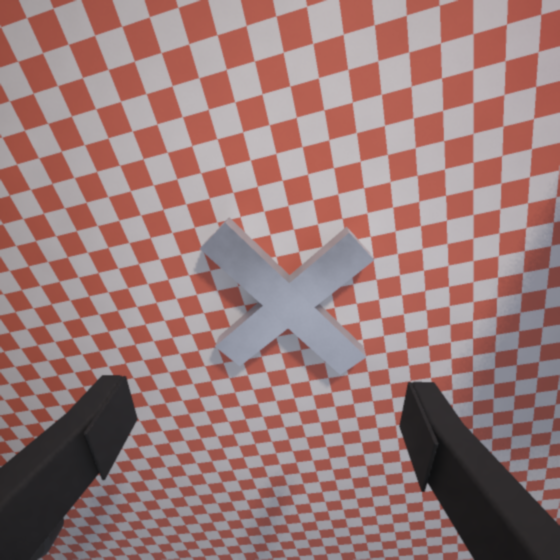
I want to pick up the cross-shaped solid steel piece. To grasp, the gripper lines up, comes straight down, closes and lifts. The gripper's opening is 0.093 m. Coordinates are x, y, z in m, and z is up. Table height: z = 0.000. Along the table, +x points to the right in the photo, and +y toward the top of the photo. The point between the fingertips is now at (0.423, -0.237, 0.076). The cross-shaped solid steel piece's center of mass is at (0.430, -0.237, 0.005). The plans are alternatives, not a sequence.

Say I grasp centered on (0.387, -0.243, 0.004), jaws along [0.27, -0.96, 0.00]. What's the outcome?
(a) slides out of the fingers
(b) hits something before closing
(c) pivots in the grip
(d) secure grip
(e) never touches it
a

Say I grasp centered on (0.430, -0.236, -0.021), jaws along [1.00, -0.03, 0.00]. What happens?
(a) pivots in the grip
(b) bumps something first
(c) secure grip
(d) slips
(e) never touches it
b

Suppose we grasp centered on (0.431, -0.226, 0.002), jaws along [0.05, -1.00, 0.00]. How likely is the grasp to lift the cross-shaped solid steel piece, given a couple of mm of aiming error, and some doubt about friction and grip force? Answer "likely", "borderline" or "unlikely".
likely

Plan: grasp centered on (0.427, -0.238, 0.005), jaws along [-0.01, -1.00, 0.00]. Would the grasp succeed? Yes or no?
Yes

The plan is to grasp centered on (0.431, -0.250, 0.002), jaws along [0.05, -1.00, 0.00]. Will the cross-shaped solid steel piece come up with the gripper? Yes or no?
Yes

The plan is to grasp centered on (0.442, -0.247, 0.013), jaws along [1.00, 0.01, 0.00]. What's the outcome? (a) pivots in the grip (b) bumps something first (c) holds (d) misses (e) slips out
d

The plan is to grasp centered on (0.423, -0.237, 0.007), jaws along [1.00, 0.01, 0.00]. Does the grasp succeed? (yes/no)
yes

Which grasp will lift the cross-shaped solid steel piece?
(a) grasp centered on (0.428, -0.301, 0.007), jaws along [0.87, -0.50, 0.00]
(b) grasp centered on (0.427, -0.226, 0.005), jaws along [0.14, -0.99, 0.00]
(b)

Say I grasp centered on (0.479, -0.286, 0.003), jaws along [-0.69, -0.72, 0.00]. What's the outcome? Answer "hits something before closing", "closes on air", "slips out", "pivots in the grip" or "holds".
closes on air

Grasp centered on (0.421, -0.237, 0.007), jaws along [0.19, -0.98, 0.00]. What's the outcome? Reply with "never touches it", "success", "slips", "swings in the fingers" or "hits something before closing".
success
